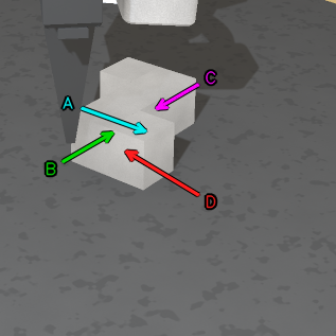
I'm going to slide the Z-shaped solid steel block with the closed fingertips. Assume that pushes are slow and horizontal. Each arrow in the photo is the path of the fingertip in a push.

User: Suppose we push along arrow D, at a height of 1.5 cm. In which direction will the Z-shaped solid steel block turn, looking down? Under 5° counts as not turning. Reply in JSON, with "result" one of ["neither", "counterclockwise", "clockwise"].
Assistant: {"result": "clockwise"}
